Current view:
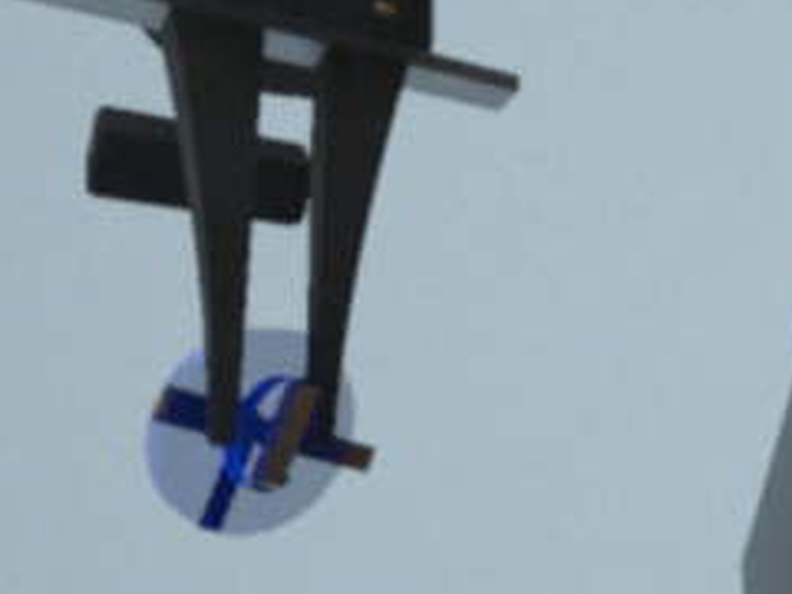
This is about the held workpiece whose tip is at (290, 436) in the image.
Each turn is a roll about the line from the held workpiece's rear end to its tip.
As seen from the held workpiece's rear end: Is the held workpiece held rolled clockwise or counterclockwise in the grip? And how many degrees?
Counterclockwise, 14 degrees
